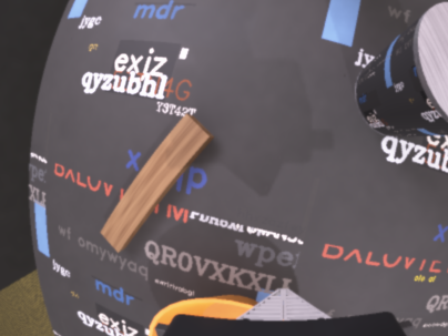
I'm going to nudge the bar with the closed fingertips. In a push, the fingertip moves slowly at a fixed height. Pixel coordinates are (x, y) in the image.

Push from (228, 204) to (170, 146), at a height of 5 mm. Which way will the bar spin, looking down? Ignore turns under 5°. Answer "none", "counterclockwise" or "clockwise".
counterclockwise
